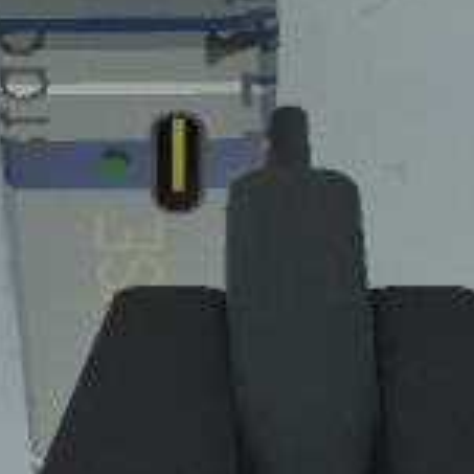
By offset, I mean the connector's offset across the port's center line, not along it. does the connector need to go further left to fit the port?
yes
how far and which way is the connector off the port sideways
7 mm right
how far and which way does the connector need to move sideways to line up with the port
7 mm left
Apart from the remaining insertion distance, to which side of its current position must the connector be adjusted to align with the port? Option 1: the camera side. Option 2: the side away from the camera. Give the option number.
2
